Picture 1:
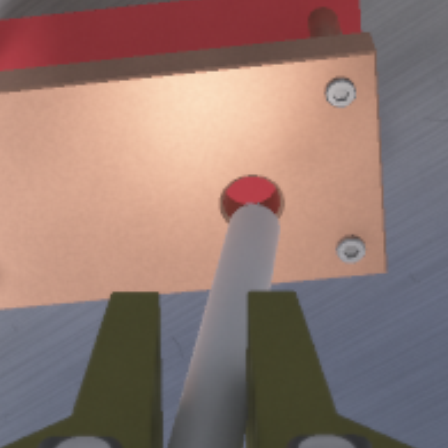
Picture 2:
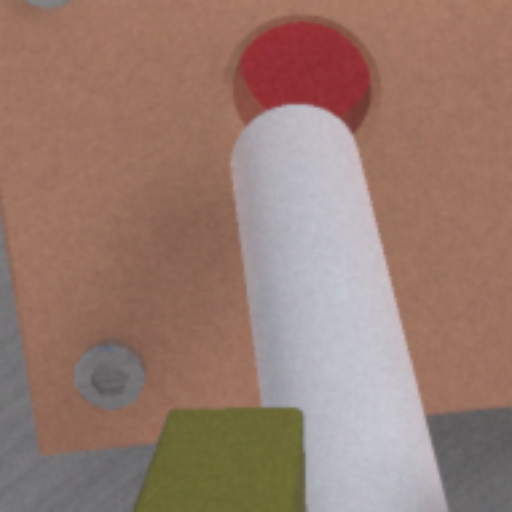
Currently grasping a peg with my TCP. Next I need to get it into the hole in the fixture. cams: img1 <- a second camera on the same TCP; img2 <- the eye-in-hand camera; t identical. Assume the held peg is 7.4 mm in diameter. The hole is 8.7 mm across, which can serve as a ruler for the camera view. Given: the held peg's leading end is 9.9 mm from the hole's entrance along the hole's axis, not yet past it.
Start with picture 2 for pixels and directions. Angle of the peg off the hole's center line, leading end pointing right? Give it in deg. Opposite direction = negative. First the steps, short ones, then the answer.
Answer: Leading end at [295, 163]
30 mm back along its center line: [346, 435]
If it were straight, that would be at [261, 363]
The difference has a component of 97.4 px right
At about 21.8 px/mm, that's 97.4 / 21.8 = 4.5 mm
Its back end leans asin(4.5 / 30) = 9° that way, so its leading end points left
Answer: -9
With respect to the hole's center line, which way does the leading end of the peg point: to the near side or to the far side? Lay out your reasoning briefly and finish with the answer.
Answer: If it were straight, the peg would be seen about 18° from end-on
It's seen about 25° from end-on
Its back end leans 25 - 18 = 7° to the far side, so its leading end points to the near side
Answer: near side
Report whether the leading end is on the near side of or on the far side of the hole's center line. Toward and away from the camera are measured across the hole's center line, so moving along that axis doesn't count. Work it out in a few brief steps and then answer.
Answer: Picture 2: leading end at [295, 163], hole at [301, 91]
Picture 1: leading end at [254, 228], hole at [251, 203]
Let g be the gap along the axis, d the offset away from picture 2's camera, and s the offset to the right in picture 2
s ≈ 0.3 mm
In picture 2 it looks 4.1 mm out along the axis: 0.28 g + 0.96 d = 4.1
In picture 1 it looks 3.5 mm out along the axis: 0.49 g - 0.84 d - 0.23 s = 3.5
Solving: g = 9.7 mm, d = 1.4 mm
Answer: far side
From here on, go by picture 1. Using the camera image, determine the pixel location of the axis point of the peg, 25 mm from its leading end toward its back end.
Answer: [237, 306]
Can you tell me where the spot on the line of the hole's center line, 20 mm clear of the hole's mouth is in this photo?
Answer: [257, 275]
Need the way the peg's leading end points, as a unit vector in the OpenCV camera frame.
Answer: [0.13, -0.34, 0.93]
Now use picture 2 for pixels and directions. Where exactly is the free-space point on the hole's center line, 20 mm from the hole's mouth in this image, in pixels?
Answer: [283, 194]
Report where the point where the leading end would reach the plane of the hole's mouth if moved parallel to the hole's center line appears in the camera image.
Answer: [303, 114]
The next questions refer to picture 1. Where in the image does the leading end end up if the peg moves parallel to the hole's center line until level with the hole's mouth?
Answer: [251, 195]
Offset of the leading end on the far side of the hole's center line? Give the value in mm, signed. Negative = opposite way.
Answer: -1.5
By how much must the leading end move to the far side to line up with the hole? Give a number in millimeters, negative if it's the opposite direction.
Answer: 1.5
